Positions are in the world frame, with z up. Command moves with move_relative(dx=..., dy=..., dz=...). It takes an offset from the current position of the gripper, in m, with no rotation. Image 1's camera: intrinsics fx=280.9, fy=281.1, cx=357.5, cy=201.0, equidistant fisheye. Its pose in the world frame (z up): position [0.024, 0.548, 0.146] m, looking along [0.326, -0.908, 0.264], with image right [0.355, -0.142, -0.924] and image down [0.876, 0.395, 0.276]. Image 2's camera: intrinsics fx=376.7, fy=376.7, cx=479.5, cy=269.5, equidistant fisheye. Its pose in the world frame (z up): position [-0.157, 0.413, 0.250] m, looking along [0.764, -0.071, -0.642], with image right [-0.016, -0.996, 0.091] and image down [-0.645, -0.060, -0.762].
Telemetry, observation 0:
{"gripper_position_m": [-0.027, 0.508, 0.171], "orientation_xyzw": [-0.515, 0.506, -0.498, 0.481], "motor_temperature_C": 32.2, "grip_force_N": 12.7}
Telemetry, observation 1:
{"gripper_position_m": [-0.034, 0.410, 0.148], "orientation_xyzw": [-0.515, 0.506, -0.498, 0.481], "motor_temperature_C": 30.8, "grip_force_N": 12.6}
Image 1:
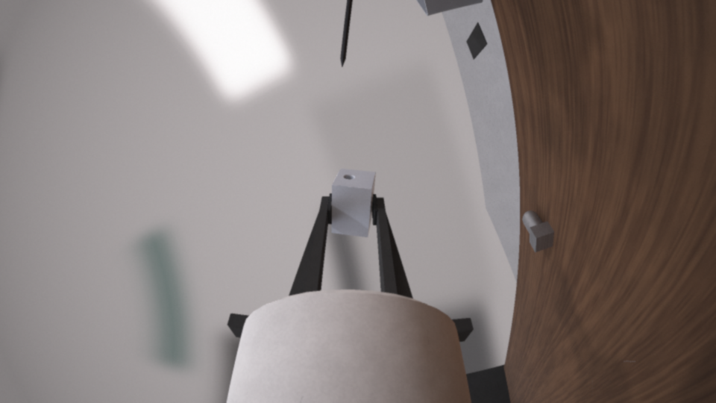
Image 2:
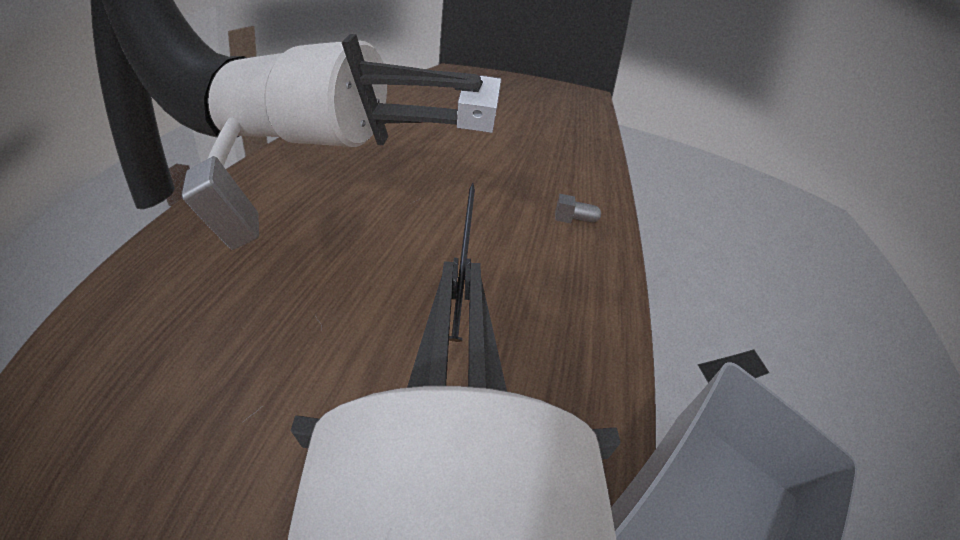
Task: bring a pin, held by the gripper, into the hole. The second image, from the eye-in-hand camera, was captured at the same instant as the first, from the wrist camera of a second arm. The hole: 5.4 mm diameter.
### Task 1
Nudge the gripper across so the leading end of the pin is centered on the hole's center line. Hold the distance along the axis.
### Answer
move_relative(dx=0.003, dy=0.004, dz=-0.006)

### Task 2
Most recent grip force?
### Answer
12.6 N

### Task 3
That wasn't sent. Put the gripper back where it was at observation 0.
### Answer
move_relative(dx=0.007, dy=0.098, dz=0.023)
